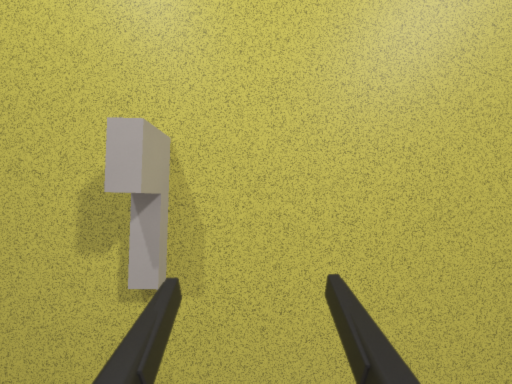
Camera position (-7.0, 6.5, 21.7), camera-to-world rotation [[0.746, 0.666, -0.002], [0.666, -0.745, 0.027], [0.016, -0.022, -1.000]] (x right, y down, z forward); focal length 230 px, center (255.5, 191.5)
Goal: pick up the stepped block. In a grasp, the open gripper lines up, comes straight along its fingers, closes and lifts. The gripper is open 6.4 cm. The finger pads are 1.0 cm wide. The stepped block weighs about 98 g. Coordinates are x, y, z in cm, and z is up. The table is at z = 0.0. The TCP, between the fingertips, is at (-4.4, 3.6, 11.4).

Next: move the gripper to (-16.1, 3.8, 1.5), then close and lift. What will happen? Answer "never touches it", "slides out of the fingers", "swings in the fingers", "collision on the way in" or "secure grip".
secure grip
